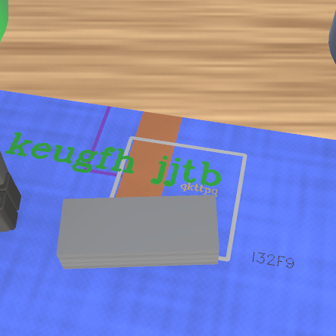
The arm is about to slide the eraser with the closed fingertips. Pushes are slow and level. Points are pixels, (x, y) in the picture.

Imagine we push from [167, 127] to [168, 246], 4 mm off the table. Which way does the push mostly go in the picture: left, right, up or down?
down

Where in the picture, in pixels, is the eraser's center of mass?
[140, 231]

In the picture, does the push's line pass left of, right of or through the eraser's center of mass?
Right of it

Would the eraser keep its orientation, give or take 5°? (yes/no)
no
